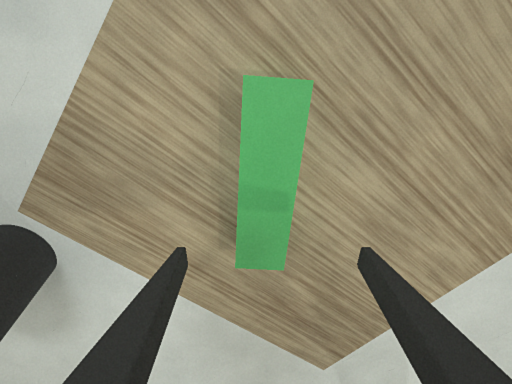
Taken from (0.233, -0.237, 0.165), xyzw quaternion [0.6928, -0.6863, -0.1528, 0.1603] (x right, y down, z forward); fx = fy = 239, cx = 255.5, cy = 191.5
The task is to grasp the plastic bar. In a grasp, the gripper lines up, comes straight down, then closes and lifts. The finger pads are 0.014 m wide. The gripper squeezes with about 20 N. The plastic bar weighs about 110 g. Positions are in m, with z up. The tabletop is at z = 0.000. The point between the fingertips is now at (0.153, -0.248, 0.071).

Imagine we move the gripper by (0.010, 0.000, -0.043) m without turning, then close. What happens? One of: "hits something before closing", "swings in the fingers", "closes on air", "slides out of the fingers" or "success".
closes on air

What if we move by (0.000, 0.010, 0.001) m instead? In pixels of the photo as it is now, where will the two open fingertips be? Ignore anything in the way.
(166, 257) and (340, 257)

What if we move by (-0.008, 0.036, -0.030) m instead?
(142, 232) and (279, 232)

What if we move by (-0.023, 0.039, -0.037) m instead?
(147, 244) and (273, 244)

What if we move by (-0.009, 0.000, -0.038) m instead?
(203, 227) and (333, 227)

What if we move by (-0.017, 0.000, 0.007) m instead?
(187, 293) and (358, 292)

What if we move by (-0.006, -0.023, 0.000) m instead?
(233, 265) and (401, 265)

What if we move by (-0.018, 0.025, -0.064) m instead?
(178, 218) and (289, 218)

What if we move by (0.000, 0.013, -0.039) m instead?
(182, 215) and (315, 215)
